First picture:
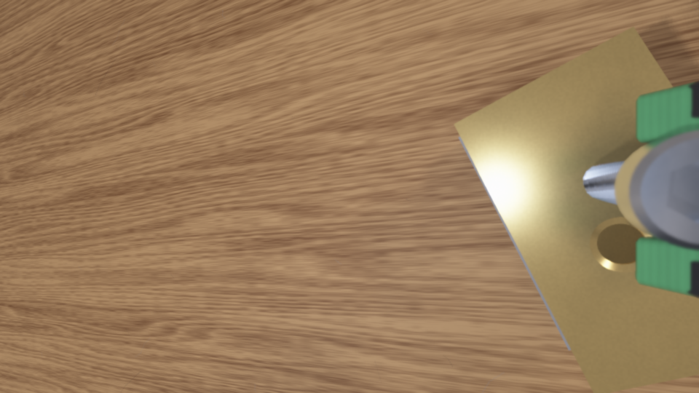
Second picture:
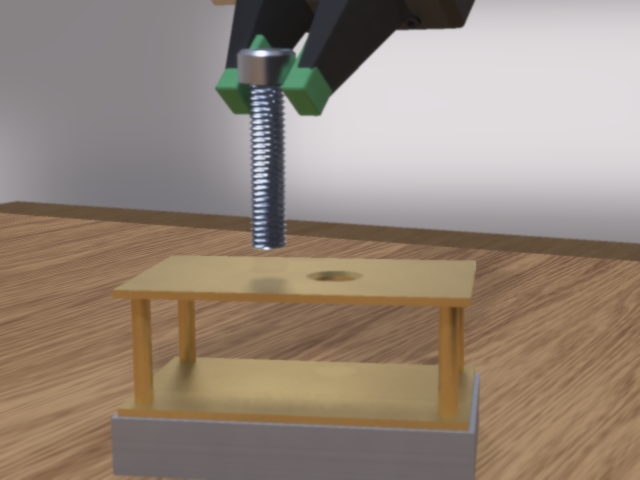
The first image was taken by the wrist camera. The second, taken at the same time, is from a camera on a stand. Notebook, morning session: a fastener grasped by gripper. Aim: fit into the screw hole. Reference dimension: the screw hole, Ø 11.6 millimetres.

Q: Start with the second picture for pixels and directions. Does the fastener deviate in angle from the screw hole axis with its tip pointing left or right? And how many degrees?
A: Left, 0.6°
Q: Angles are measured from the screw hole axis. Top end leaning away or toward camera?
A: toward
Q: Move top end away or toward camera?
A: away
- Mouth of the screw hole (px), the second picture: (334, 276)
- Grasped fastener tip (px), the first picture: (604, 181)
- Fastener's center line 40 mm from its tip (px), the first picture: (666, 187)
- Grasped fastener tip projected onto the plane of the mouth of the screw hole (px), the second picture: (268, 273)
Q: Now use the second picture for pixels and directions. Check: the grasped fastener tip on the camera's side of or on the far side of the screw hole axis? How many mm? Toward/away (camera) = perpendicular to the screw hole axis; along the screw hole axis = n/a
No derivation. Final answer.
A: Far side, 5.4 mm
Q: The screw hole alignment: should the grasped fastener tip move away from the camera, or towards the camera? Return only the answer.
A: Towards
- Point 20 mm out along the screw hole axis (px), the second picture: (334, 202)
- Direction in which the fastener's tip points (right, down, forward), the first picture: [0.43, -0.06, 0.90]
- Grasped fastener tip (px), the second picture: (268, 247)
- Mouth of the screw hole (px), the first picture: (622, 244)
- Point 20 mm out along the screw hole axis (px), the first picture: (654, 257)
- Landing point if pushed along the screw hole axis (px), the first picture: (597, 182)
